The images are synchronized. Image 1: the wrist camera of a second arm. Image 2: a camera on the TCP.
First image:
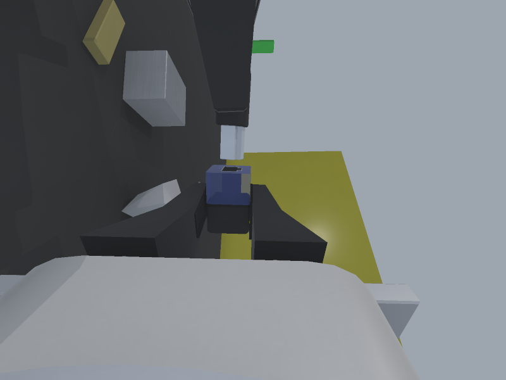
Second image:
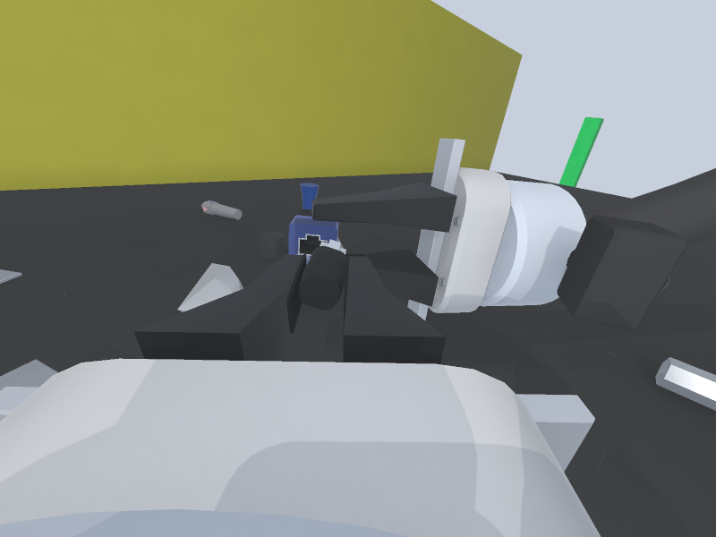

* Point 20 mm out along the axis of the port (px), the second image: x=307, y=263
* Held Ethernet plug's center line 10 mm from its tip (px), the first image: x=231, y=137
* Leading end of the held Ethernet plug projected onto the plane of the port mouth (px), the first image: x=230, y=172
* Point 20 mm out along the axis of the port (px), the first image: x=230, y=129
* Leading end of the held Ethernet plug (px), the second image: x=331, y=251

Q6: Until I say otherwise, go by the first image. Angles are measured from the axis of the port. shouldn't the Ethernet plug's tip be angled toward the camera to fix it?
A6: no

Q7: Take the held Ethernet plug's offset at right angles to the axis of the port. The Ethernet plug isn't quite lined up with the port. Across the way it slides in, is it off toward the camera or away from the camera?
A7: toward

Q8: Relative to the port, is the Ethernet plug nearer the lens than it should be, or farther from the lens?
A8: Nearer
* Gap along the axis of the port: 6.8 mm
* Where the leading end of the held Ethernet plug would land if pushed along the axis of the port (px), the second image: x=332, y=246
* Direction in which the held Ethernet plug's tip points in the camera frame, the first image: [-0.06, 0.97, 0.24]
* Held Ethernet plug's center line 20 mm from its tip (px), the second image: x=327, y=267
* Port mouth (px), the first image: x=230, y=168
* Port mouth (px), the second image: x=312, y=247

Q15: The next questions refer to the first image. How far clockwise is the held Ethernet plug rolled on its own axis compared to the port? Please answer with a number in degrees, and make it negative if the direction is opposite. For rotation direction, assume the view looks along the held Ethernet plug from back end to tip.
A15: 13

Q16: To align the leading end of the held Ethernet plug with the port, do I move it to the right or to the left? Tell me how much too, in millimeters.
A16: 0.4 mm left
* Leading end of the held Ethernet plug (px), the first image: x=231, y=158

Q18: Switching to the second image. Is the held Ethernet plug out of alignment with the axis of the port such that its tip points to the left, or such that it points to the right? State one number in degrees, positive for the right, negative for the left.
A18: 3

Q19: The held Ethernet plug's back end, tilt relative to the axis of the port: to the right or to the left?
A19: Left
